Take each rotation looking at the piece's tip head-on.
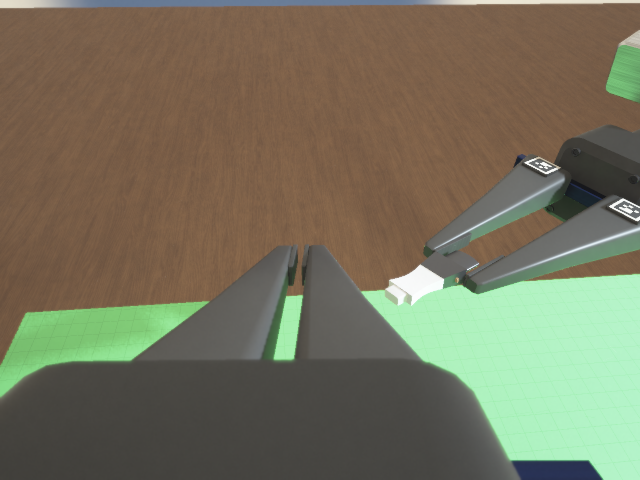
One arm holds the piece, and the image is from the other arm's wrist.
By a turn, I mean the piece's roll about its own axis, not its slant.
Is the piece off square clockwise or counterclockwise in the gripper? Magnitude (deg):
8° counterclockwise
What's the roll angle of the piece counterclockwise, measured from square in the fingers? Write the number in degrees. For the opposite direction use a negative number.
+8
